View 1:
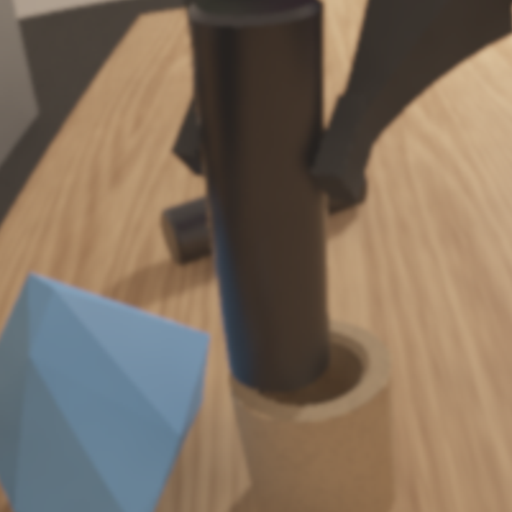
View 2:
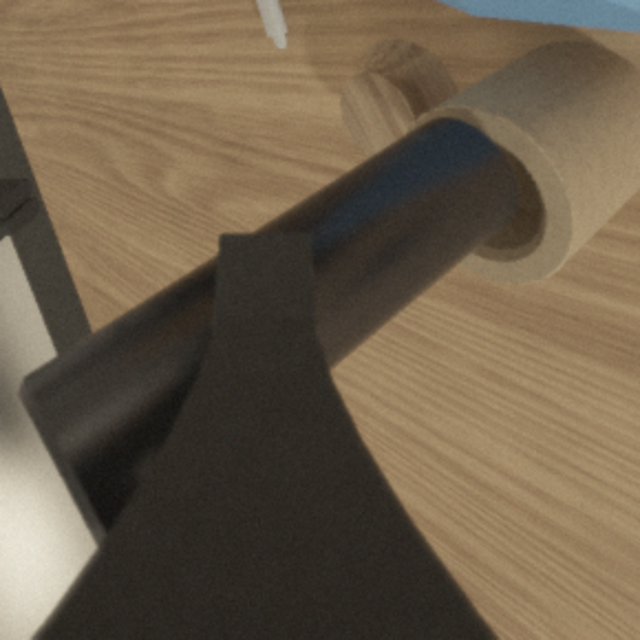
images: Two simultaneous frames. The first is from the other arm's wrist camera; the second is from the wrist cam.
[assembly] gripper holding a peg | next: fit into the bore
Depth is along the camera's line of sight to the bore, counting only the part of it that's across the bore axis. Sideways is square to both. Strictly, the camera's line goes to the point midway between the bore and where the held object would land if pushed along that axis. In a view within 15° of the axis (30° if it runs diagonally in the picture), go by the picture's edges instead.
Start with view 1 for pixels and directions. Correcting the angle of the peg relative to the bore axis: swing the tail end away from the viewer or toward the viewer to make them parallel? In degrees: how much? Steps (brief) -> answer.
Tip at [279, 361]
50 mm back along its center line: [266, 195]
If it were straight, that would be at [253, 190]
The difference has a component of 6.1 px toward the viewer
At about 1.84 px/mm, that's 6.1 / 1.84 = 3.3 mm
Its tail end leans asin(3.3 / 50) = 4° that way, so its tip points away from the viewer
So: 4 deg away
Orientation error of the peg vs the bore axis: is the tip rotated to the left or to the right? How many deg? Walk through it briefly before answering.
Tip at [279, 361]
50 mm back along its center line: [266, 195]
If it were straight, that would be at [253, 190]
The difference has a component of 11.8 px to the right
At about 4.4 px/mm, that's 11.8 / 4.4 = 2.7 mm
Its tail end leans asin(2.7 / 50) = 3° that way, so its tip points to the left
So: 3 deg left
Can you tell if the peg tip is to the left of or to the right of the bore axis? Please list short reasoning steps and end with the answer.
Tip at [279, 361], bore at [309, 366]
Gap along the axis ≈ 2.4 mm
Pushed straight in, it lands at [280, 368]
Its miss has a component of 28.7 px to the left
Scale that way ≈ 3.77 px/mm
Offset = 28.7 / 3.77 = 7.6 mm
So: left
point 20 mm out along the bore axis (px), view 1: [301, 303]
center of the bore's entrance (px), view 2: [476, 196]
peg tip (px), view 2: [466, 170]
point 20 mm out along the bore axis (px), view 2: [421, 238]
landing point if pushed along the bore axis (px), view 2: [472, 166]
